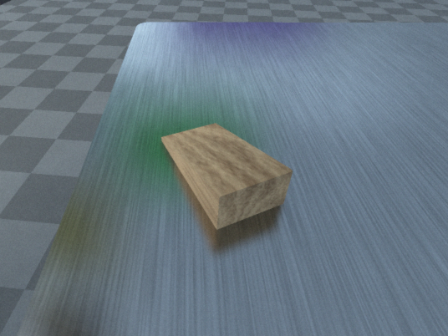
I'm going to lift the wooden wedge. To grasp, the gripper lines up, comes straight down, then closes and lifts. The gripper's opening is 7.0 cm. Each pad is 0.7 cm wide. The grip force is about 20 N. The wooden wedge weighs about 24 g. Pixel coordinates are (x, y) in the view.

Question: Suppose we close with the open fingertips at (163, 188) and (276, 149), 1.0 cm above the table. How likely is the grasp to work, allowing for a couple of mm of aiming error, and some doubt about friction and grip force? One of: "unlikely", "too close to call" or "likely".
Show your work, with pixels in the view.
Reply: Way in: clear.
The fingers overlap it by 0.7 cm from their tips.
Width at the pads: 3.8 cm
Once gripped, the pads press on it head-on.
Weight: about 24 g
Center of mass: (225, 169), 0.1 cm horizontally from the middle of where it's gripped
The pads can hold that.
Answer: likely
